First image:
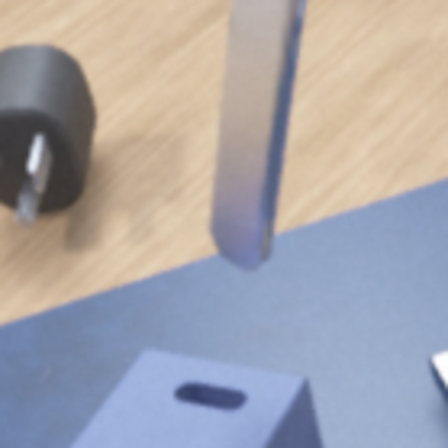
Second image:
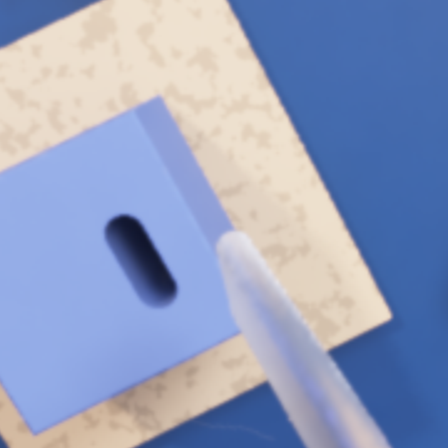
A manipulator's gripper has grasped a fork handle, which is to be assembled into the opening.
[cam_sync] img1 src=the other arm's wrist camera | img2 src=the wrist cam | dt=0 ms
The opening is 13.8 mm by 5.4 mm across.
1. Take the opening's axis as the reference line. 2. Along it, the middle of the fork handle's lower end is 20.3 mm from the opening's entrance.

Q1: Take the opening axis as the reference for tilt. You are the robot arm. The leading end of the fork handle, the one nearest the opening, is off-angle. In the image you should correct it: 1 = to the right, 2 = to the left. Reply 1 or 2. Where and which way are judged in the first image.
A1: 1

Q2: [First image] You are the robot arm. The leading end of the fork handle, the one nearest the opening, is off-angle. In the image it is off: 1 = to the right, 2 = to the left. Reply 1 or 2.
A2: 2

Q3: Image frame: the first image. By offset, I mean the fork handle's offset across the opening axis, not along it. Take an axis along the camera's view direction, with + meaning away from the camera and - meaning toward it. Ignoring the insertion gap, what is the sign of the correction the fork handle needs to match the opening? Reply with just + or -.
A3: -

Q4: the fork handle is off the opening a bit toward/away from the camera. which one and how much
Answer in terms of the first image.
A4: away, 8.5 mm

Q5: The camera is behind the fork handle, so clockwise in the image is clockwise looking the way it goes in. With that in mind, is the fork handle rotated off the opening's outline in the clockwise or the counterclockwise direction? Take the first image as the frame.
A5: It's rotated off in the clockwise direction.
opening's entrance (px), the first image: [210, 396]
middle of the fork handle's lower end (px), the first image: [236, 260]
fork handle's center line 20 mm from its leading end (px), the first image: [249, 157]
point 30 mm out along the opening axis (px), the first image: [168, 256]
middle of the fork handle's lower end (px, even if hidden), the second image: [234, 268]
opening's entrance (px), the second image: [141, 262]
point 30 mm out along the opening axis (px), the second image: [114, 306]
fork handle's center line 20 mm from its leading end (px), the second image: [272, 329]
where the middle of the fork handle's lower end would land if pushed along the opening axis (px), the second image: [240, 242]
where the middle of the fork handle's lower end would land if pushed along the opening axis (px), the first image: [259, 352]
